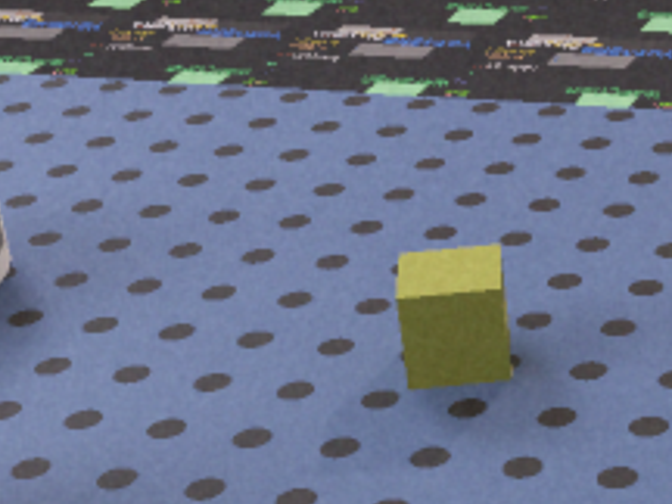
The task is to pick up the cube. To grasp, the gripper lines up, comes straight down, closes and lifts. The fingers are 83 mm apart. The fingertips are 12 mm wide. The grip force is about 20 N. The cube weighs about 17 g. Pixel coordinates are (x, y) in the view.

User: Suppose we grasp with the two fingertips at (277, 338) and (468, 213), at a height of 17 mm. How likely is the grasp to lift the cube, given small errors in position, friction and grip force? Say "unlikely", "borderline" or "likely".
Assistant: unlikely
